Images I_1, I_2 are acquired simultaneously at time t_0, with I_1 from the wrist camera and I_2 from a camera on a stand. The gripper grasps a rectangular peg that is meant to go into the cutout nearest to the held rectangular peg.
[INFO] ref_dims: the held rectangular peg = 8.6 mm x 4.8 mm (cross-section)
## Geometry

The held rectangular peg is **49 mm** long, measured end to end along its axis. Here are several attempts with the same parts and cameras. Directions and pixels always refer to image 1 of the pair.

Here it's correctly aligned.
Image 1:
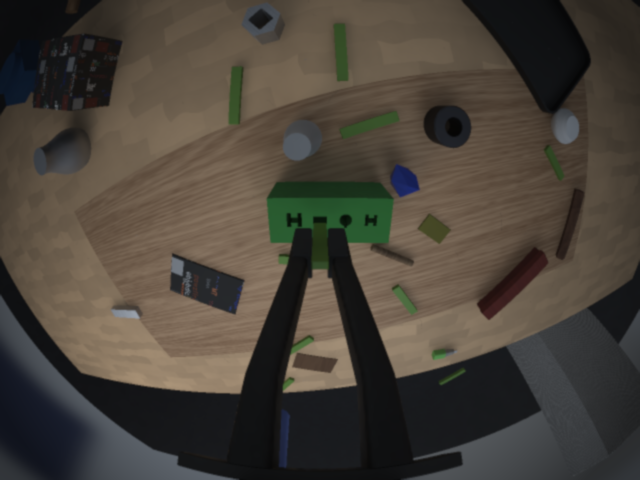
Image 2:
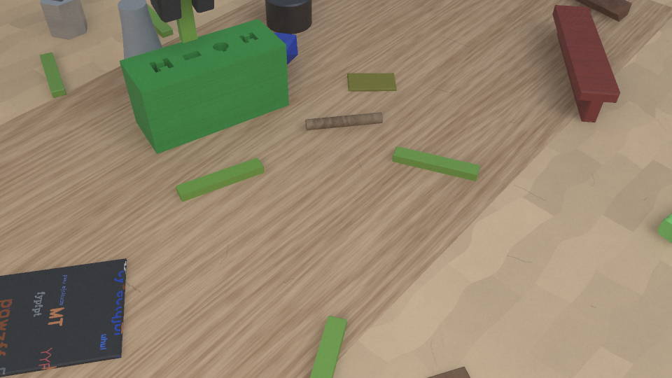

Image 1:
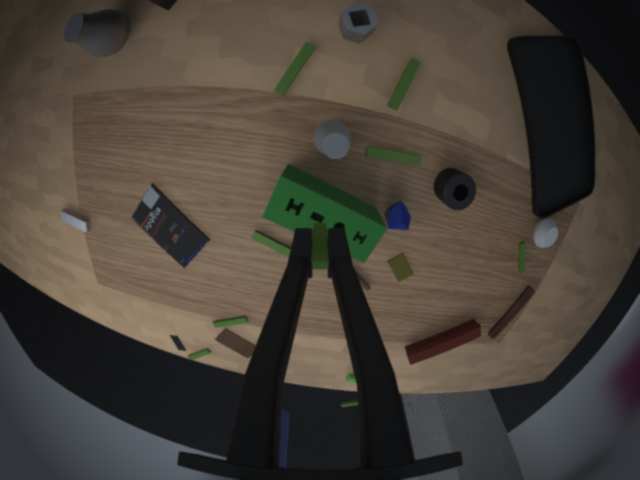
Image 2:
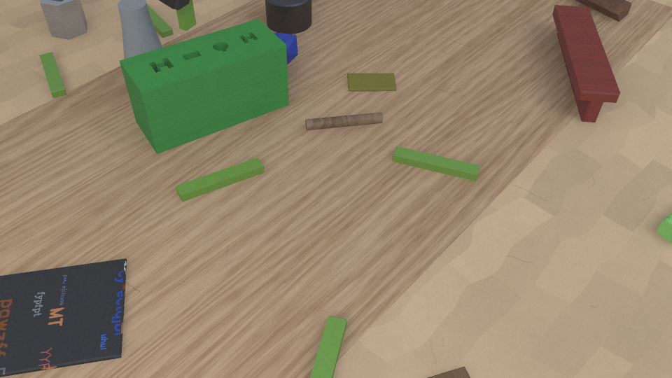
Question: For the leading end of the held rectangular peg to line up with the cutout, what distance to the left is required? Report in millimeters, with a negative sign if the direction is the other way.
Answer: +1.9

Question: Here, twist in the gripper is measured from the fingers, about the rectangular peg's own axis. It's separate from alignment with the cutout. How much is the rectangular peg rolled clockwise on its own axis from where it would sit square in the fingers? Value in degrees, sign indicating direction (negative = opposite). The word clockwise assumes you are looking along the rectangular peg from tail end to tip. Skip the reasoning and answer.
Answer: 0

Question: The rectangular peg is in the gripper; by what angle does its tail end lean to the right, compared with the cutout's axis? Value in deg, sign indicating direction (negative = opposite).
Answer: 0
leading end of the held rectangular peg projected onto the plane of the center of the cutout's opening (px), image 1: (320, 216)

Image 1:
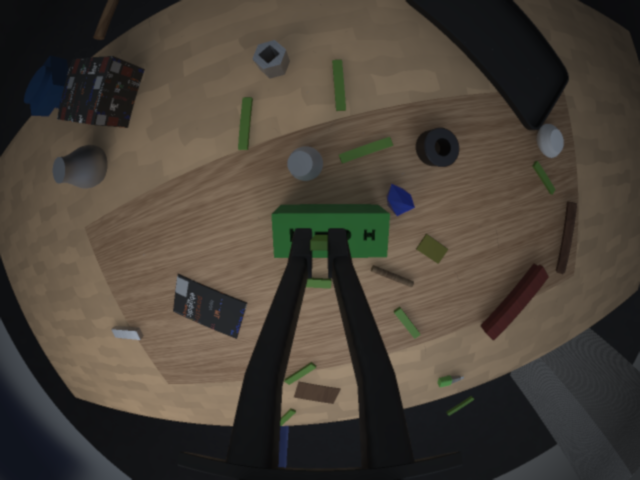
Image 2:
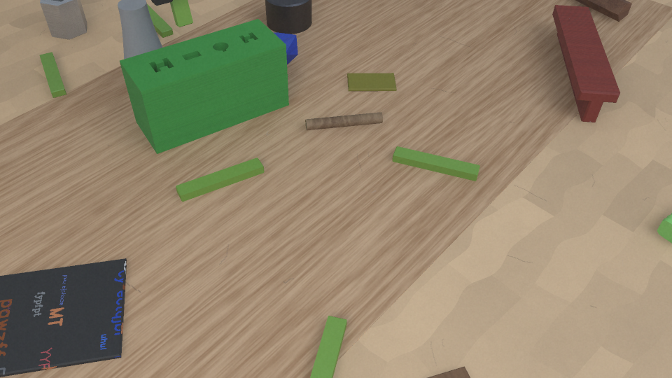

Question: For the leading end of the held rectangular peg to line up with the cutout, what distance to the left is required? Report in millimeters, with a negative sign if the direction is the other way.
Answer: 0.0

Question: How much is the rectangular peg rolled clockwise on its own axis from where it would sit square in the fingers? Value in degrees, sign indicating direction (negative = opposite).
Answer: 0

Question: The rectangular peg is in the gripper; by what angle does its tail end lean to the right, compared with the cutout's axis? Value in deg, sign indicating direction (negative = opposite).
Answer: -1
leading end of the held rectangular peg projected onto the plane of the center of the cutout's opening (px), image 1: (321, 231)

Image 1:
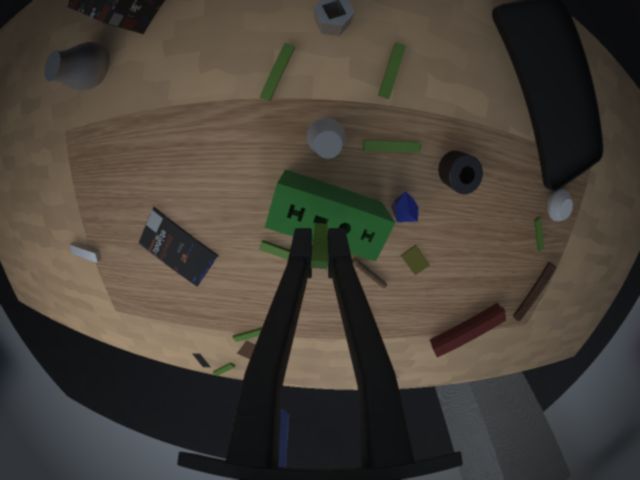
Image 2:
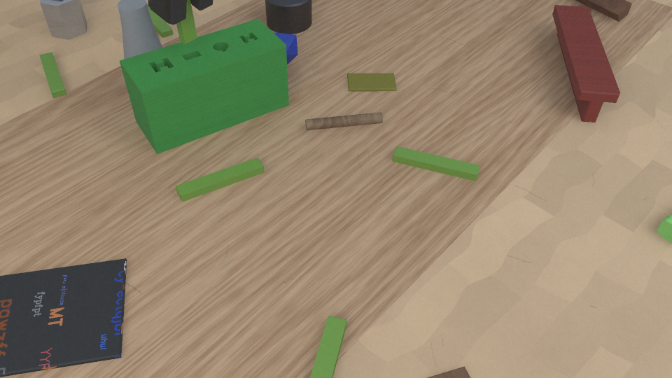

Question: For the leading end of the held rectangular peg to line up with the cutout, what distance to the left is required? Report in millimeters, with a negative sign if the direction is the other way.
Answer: 0.0

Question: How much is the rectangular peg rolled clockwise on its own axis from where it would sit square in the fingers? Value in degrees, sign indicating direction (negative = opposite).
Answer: +5

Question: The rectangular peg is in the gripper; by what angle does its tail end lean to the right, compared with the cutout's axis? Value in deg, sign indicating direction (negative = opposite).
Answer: -1
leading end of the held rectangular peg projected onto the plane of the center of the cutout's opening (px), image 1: (320, 220)

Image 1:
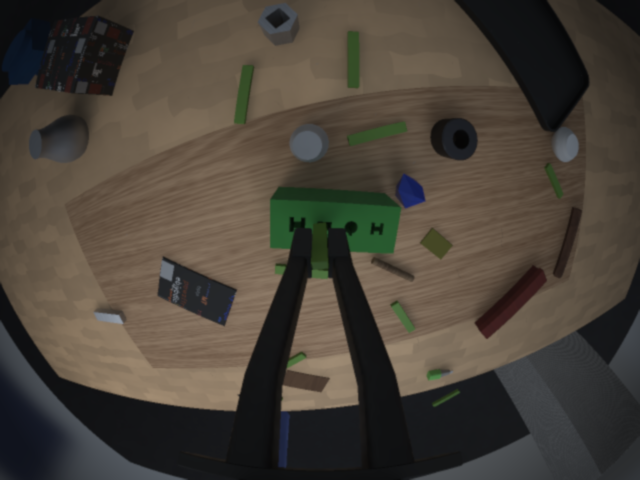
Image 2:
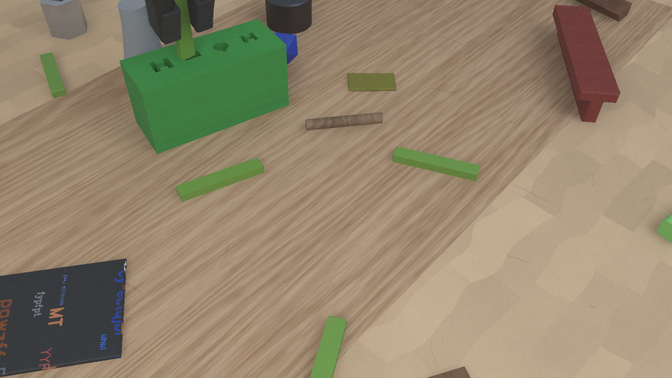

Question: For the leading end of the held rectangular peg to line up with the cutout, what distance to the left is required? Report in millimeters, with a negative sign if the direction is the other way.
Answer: -2.9

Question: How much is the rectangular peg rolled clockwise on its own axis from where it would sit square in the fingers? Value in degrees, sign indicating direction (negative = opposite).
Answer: -7

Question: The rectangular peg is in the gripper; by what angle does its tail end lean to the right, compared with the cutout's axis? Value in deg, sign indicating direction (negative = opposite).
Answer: -2
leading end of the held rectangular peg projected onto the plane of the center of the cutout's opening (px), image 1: (319, 225)
